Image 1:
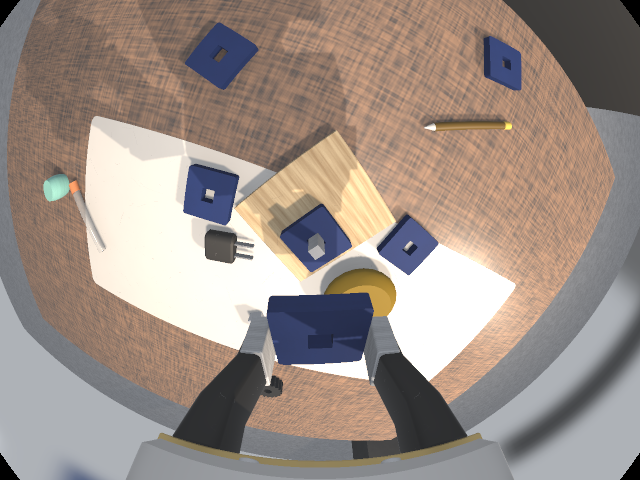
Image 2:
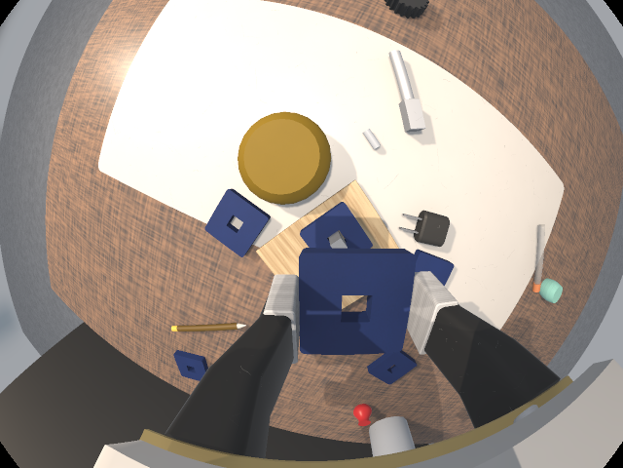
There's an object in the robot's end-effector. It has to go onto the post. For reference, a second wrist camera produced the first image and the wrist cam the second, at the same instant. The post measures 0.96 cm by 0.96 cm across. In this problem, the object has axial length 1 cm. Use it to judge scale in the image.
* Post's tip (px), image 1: [316, 252]
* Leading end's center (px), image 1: [319, 325]
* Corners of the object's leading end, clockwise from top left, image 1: [268, 295], [369, 291], [358, 346], [279, 349]
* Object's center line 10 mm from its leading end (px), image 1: [320, 341]
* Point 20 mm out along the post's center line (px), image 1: [317, 266]
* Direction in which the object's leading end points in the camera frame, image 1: [-0.06, -0.53, 0.85]
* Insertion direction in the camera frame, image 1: [-0.03, -0.43, 0.90]
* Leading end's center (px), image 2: [353, 299]
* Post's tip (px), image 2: [339, 246]
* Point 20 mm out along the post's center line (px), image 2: [341, 255]
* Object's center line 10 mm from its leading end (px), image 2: [356, 309]
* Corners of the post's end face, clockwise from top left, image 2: [330, 245], [340, 238], [347, 248], [337, 255]
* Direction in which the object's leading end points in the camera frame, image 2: [0.06, -0.13, 0.99]
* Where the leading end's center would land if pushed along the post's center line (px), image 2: [338, 247]
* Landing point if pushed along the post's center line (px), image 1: [316, 252]

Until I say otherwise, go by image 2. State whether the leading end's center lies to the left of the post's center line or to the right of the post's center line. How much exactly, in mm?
Left, 0.3 mm

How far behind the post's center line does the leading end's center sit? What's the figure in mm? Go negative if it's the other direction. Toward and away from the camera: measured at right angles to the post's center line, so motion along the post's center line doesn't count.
0.2

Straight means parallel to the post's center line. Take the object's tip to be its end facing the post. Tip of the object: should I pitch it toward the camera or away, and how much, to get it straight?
Toward, 6°

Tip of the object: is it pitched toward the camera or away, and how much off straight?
Away, 6°

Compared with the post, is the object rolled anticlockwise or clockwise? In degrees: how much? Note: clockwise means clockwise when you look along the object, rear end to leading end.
Clockwise, 36 deg
